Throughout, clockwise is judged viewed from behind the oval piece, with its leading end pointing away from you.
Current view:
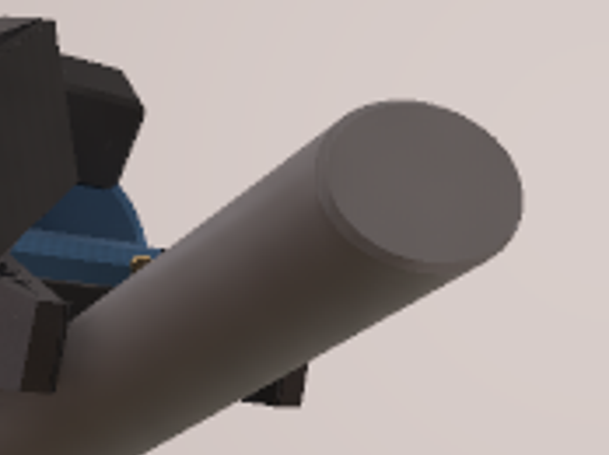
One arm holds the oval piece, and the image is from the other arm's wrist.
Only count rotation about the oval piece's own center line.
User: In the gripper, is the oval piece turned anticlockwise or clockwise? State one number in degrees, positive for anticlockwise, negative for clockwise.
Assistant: -18.5
